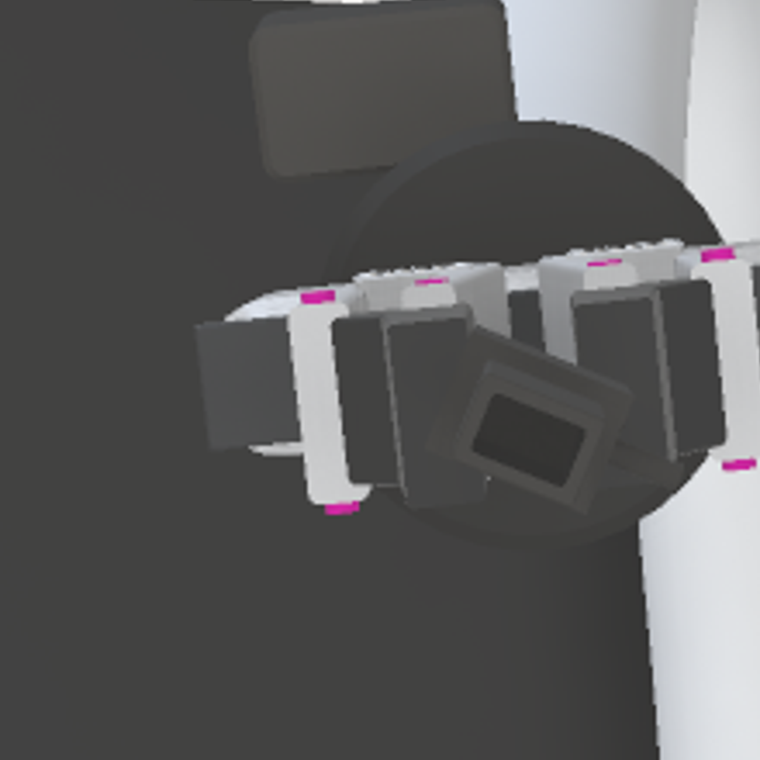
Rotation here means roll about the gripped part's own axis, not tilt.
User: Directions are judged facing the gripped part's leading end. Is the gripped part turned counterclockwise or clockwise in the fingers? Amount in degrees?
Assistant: clockwise, 28°
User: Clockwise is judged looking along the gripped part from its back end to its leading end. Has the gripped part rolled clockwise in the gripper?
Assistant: no
